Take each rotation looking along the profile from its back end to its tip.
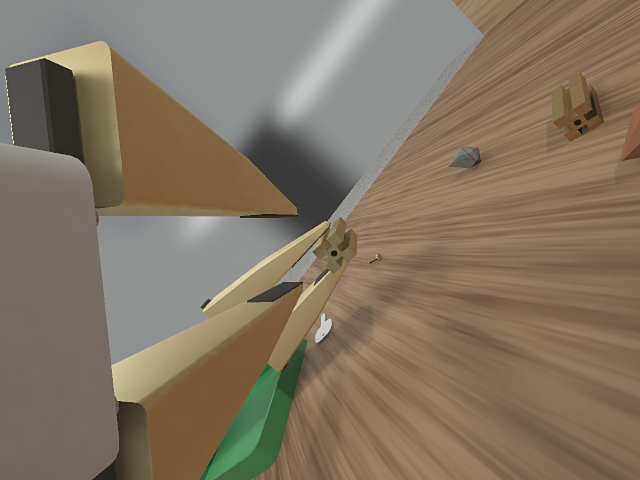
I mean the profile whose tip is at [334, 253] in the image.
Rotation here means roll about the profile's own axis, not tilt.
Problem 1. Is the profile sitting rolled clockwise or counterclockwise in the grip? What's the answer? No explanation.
Counterclockwise
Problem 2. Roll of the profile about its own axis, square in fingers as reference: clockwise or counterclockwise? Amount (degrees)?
Counterclockwise, 7°
